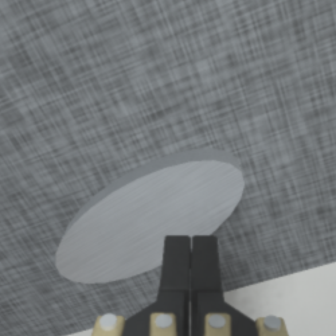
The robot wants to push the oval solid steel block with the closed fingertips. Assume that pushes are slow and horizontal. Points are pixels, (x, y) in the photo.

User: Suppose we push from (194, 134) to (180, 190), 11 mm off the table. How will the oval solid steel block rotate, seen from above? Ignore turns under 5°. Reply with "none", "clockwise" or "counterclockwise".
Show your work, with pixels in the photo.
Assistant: In the photo, it goes mostly down.
The center of mass is at (145, 220).
The push's line passes right of the center of mass.
Pushing down, right of the center of mass, turns it clockwise.
Answer: clockwise
